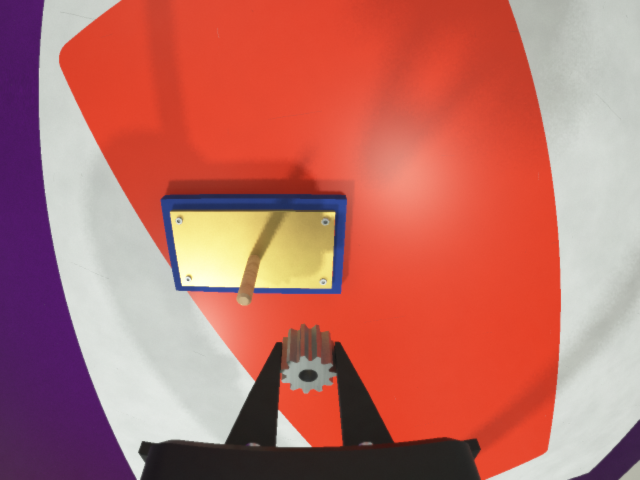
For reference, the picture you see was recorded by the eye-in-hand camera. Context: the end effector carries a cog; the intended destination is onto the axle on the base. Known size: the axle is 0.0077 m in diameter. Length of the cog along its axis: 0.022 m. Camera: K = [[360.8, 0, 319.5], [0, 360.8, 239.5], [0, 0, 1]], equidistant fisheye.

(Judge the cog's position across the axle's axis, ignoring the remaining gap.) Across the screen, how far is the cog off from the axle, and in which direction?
34.2 mm to the right
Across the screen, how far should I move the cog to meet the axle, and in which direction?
34.2 mm to the left
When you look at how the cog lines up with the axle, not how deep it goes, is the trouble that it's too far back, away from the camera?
Yes
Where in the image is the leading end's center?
(307, 343)
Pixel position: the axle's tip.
(243, 300)
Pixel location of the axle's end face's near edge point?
(243, 296)
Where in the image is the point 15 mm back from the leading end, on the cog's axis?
(308, 364)
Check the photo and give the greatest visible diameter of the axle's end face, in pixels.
10
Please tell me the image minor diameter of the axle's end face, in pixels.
8
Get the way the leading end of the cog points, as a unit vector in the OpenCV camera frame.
[-0.03, -0.44, 0.90]
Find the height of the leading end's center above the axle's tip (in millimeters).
11.0
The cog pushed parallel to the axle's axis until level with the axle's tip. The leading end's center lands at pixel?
(307, 329)
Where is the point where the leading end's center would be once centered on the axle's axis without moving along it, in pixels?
(240, 314)
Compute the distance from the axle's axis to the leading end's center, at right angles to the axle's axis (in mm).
36.7
